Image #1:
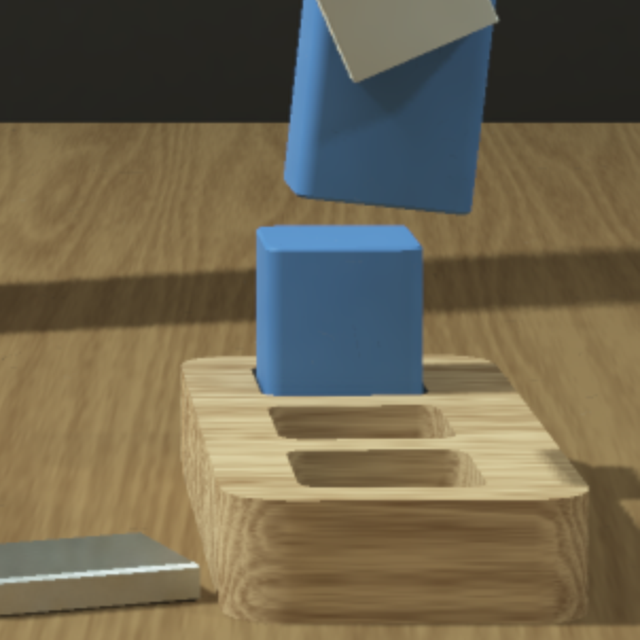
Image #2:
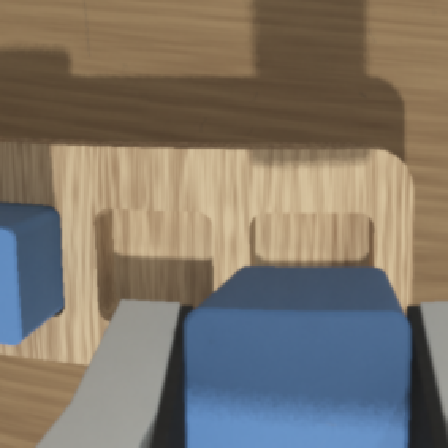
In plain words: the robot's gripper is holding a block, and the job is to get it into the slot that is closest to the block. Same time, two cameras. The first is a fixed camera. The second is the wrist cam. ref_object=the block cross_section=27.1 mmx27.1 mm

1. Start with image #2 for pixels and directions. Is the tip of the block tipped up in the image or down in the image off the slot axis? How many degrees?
down, 6.6°
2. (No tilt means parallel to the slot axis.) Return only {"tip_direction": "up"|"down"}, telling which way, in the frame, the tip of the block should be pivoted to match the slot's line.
{"tip_direction": "up"}
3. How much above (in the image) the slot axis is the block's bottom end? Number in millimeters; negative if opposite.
-1.4
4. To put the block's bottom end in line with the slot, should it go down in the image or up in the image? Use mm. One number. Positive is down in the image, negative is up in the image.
-1.4
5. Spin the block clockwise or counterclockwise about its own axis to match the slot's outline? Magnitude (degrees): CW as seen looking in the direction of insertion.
counterclockwise, 0.3°
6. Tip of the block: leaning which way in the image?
Right
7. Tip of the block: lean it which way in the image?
Left
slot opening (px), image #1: (384, 468)
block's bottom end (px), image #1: (375, 198)
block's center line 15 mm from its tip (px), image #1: (386, 103)
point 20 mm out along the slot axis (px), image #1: (384, 343)
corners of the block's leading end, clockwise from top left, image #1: (285, 181), (448, 198), (469, 216), (298, 198)
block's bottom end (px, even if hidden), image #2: (310, 340)
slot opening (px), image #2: (311, 272)
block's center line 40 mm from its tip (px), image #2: (296, 413)
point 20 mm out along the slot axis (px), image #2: (311, 296)
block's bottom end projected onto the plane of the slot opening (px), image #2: (312, 278)
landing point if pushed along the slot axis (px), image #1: (375, 468)
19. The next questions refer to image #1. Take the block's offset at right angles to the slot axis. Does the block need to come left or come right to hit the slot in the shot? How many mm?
Right, 1.4 mm
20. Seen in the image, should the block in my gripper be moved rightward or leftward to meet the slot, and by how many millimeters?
Rightward, 1.4 mm
